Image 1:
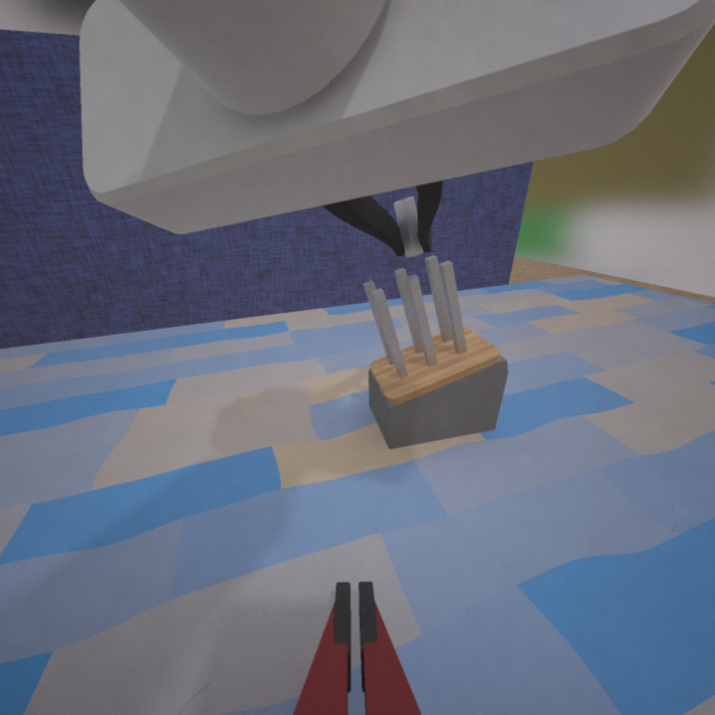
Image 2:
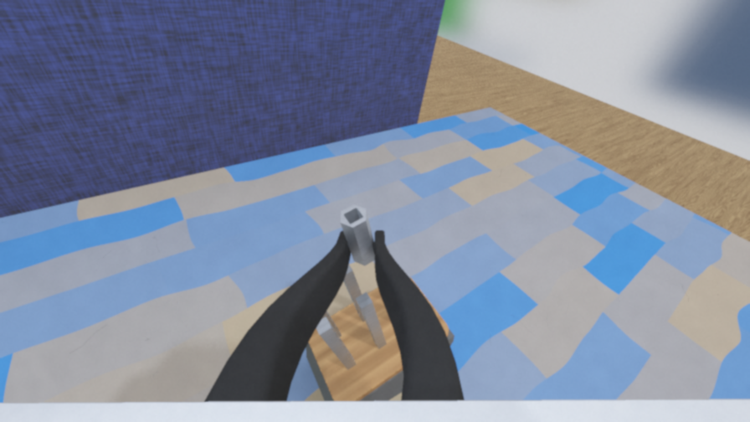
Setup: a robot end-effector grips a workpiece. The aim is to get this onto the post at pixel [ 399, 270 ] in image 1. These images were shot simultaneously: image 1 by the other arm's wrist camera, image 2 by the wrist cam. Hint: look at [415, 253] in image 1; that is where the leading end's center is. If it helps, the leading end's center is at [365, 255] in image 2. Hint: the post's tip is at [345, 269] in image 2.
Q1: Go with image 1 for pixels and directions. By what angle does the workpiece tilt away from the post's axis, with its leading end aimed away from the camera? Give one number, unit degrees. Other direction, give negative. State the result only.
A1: 0
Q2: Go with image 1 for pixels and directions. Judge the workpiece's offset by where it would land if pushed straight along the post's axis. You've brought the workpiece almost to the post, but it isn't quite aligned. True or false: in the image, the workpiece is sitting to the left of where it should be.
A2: False
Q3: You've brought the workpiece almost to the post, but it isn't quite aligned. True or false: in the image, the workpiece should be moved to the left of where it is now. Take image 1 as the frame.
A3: True
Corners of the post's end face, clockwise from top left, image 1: [393, 271], [402, 267], [405, 269], [396, 273]
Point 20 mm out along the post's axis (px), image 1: [392, 240]
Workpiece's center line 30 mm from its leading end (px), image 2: [354, 219]
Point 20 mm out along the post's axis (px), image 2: [336, 248]
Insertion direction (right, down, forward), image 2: [0.14, 0.64, 0.76]
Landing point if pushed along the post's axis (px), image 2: [367, 262]
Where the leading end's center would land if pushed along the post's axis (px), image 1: [417, 264]
